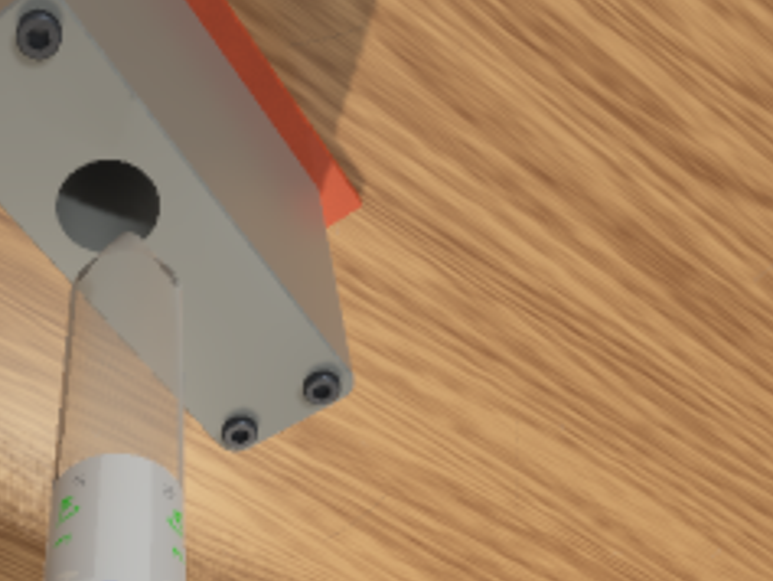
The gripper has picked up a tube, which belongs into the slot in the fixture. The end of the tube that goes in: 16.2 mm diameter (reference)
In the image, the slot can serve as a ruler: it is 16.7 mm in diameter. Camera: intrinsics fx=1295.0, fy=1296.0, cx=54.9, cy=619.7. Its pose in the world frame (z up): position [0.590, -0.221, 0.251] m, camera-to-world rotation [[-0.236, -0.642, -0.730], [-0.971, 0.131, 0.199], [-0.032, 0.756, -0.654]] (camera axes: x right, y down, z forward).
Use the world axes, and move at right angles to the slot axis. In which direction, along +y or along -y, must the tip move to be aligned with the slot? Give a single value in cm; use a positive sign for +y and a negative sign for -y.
0.37
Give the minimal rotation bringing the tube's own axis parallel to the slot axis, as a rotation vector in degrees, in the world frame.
[1, -1, 0]
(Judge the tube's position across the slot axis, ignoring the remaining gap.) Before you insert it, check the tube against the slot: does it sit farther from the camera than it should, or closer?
Closer
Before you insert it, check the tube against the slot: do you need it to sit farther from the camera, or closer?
Farther
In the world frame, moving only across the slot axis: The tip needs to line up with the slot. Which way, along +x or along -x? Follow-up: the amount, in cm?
0.22 cm -x
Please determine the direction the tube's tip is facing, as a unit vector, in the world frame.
[-0.02, -0.03, -1.00]
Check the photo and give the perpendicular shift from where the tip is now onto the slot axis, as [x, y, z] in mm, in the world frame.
[-2.2, 3.7, 0.0]
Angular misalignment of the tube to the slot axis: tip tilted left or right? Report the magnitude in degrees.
2° right
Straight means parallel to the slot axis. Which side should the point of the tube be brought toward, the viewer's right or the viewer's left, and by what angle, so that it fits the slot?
The viewer's left, 2°
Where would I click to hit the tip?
(128, 244)
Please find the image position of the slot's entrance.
(107, 207)
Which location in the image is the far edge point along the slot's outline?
(108, 253)
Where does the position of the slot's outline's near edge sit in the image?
(107, 159)
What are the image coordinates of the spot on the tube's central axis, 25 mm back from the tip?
(124, 345)
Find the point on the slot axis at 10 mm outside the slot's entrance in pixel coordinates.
(107, 243)
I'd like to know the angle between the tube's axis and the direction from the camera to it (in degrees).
32
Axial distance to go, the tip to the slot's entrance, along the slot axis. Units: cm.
1.49 cm
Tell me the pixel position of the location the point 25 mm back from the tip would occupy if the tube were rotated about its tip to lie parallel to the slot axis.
(129, 346)
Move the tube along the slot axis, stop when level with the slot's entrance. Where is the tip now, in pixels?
(128, 190)
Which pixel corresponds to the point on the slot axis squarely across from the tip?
(107, 261)
